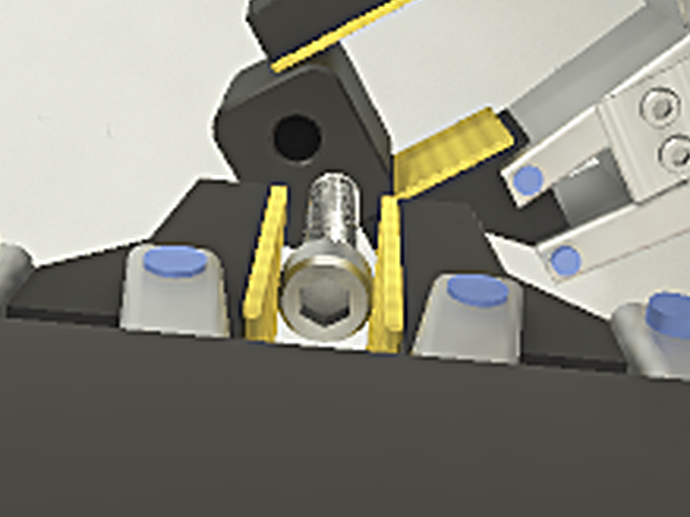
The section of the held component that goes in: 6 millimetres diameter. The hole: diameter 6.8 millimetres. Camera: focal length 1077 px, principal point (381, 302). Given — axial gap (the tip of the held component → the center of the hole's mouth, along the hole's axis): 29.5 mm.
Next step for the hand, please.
Move the held component 6 mm left and 4 mm away from the camera. Then guide it straight in.
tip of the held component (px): (334, 196)
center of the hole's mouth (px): (296, 140)
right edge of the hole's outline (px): (320, 144)
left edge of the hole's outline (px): (273, 136)
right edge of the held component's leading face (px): (359, 200)
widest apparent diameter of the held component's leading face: 49 px
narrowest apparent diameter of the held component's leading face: 46 px
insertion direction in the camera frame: [-0.01, -0.45, 0.89]
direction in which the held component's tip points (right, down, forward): [-0.01, -0.45, 0.89]
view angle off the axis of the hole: 18°
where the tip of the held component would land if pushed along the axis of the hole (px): (341, 122)
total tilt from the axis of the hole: 0°
